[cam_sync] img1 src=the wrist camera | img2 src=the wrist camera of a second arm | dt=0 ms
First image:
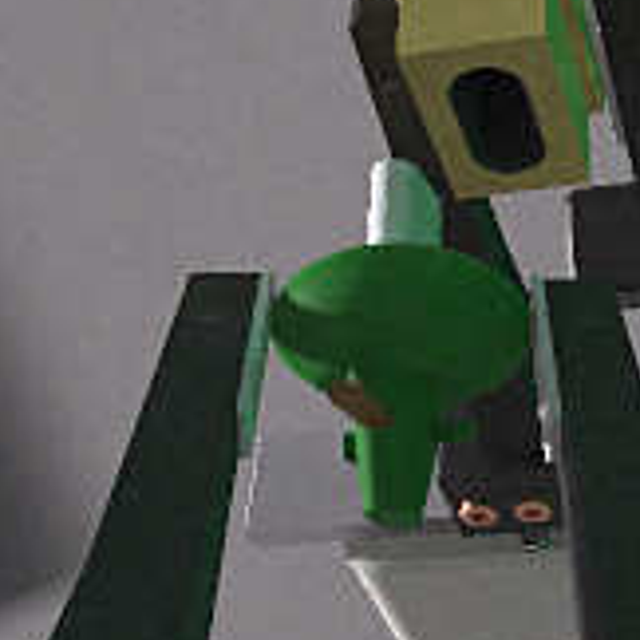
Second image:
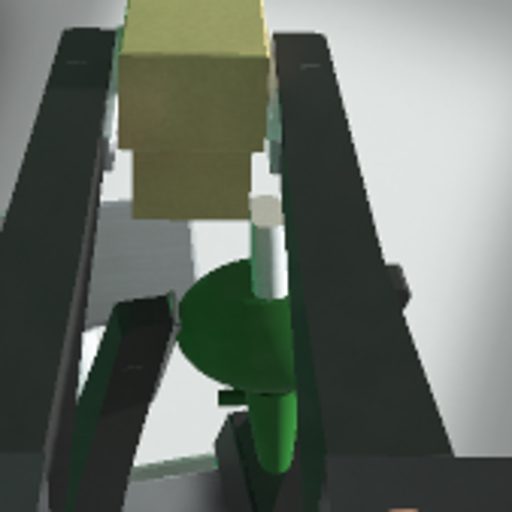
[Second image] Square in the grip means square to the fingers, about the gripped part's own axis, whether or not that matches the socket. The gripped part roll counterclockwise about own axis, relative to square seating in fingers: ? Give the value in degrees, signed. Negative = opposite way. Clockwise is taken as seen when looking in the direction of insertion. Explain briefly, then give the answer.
Across its tip, its midline runs from (250, 211) to (282, 210)
Square in the fingers, that would run from (251, 213) to (281, 208)
So it's rolled about 17° counterclockwise
So: 17
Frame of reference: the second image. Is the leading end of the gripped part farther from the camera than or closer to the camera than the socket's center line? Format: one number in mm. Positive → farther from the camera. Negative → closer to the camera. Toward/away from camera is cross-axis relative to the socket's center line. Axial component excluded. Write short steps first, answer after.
Tip at (266, 210), socket at (191, 170)
Gap along the axis ≈ 4.3 mm
Pushed straight in, it lands at (268, 183)
Its miss has a component of 10.1 px closer to the camera
Scale that way ≈ 3.85 px/mm
Offset = 10.1 / 3.85 = 2.6 mm
So: -2.6
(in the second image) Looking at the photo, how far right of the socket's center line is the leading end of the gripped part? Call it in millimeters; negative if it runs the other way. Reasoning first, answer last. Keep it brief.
Tip at (266, 210), socket at (191, 170)
Gap along the axis ≈ 4.3 mm
Pushed straight in, it lands at (268, 183)
Its miss has a component of 76.8 px right
Scale that way ≈ 7.33 px/mm
Offset = 76.8 / 7.33 = 10.5 mm
So: 10.5
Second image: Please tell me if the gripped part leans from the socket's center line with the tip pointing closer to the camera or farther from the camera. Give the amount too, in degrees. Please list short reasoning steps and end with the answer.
Tip at (266, 210)
30 mm back along its center line: (273, 418)
If it were straight, that would be at (258, 388)
The difference has a component of 34.8 px closer to the camera
At about 4.92 px/mm, that's 34.8 / 4.92 = 7.1 mm
Its back end leans asin(7.1 / 30) = 14° that way, so its tip points farther from the camera
So: 14° farther
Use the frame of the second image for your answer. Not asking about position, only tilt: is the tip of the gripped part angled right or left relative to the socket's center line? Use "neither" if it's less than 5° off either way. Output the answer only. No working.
neither
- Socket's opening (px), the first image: (498, 122)
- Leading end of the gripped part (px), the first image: (408, 184)
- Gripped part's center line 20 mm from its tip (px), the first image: (400, 368)
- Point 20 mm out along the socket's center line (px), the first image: (495, 283)
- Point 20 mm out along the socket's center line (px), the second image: (189, 292)
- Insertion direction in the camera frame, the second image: [0.03, -0.93, -0.36]
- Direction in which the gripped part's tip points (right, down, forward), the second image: [-0.03, -0.99, -0.13]
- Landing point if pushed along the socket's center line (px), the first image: (410, 153)
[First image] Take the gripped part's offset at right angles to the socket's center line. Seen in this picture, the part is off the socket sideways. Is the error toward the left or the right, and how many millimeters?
Toward the left, 9.2 mm
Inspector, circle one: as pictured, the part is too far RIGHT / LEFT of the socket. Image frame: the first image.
Left
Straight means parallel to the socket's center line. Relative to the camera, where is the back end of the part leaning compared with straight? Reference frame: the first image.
Away from the camera
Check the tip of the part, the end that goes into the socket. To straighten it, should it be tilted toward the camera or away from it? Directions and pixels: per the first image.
Away from it
